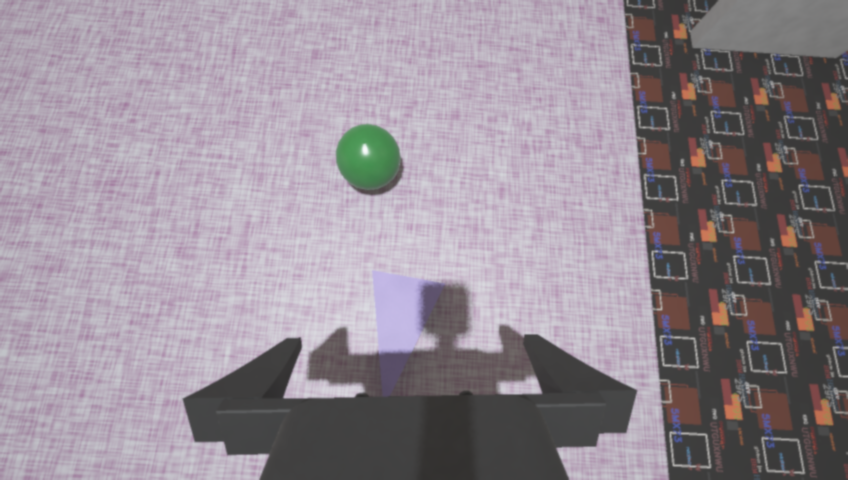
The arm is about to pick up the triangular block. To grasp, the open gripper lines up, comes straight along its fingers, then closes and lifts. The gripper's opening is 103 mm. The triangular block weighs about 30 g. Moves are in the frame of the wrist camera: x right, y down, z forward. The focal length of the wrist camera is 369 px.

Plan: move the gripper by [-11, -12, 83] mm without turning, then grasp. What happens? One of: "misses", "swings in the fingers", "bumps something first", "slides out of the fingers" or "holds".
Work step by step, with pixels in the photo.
Open fingertips: [326, 291] and [476, 289]
Their height above the table: 17 mm
Way in: clear.
Between the pads: nothing. They close 1 mm short of it.
Answer: misses
